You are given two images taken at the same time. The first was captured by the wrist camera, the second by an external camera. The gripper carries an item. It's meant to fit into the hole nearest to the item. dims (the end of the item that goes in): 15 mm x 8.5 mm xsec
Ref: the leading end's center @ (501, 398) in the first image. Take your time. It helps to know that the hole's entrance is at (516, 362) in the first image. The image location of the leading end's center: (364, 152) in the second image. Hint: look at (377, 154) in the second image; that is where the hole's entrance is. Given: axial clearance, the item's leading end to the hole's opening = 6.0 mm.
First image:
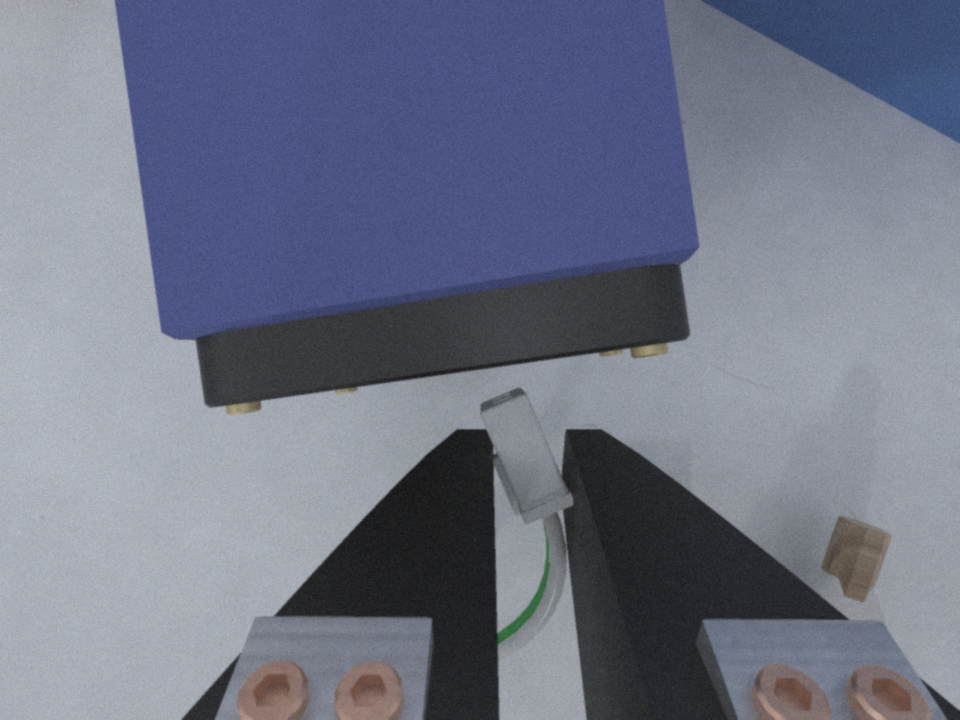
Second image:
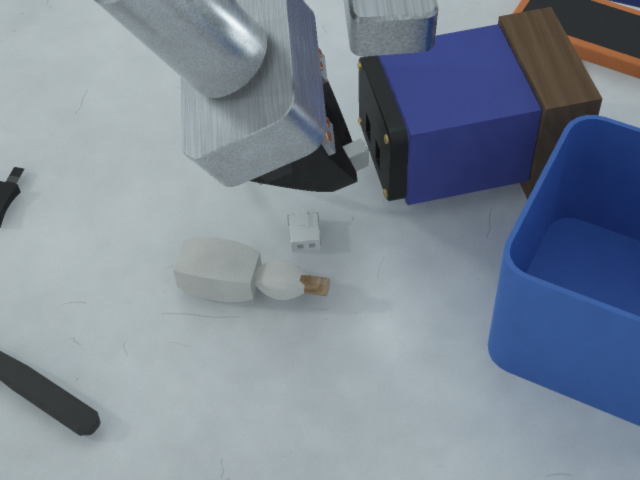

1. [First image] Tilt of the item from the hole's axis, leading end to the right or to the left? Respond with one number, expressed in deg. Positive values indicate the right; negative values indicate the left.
-15
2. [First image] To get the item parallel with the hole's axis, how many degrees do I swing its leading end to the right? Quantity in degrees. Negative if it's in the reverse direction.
15
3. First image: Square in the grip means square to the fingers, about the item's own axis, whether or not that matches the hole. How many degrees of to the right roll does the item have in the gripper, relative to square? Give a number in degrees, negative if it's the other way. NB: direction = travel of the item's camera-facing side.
1
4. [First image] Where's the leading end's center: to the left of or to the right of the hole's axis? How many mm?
3.6 mm left
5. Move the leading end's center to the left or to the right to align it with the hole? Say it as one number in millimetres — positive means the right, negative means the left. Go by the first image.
3.6
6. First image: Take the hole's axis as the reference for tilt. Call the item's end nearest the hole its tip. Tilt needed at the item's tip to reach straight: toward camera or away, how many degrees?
Away, 2°
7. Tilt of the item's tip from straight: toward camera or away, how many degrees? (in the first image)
Toward, 2°
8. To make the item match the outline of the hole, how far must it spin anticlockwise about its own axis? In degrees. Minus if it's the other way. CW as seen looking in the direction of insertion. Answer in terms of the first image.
6
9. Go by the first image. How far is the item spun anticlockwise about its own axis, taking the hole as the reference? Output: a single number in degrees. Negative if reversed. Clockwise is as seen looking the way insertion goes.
-6
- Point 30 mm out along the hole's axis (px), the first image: (541, 530)
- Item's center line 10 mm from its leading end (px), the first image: (523, 450)
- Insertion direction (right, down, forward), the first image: [-0.14, -0.99, 0.01]
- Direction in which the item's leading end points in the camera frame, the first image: [-0.39, -0.92, -0.02]
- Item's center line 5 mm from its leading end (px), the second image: (356, 156)
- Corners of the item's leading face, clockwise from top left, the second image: (360, 137), (368, 149), (368, 166), (360, 154)
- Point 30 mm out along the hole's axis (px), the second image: (321, 165)
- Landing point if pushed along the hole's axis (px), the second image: (375, 149)
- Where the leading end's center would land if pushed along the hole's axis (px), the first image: (496, 365)
